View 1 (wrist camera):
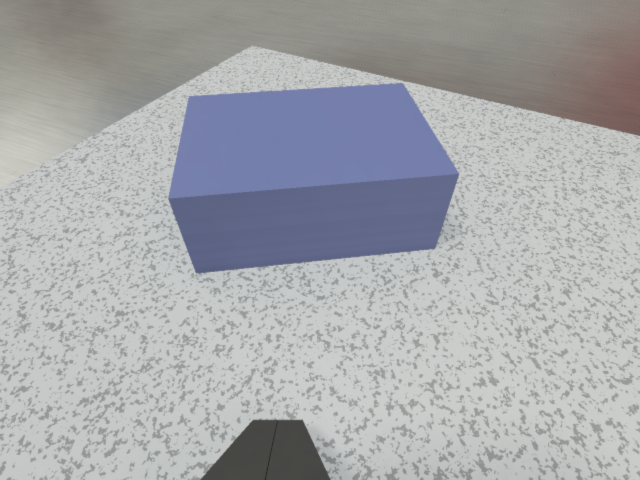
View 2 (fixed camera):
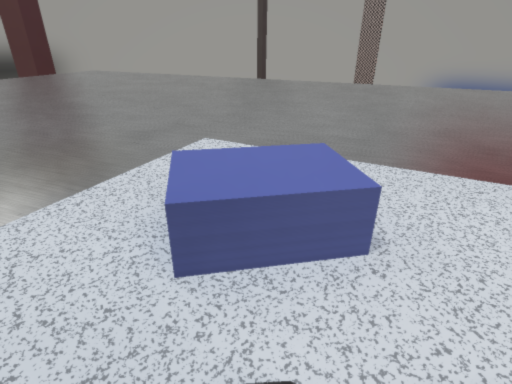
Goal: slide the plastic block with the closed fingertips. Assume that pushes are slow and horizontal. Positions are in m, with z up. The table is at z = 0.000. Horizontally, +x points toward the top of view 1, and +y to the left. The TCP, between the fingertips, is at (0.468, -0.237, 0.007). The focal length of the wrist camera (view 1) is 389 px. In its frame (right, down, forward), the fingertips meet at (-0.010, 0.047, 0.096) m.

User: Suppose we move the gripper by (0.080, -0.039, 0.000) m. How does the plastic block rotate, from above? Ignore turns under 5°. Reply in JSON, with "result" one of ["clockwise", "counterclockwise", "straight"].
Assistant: {"result": "counterclockwise"}
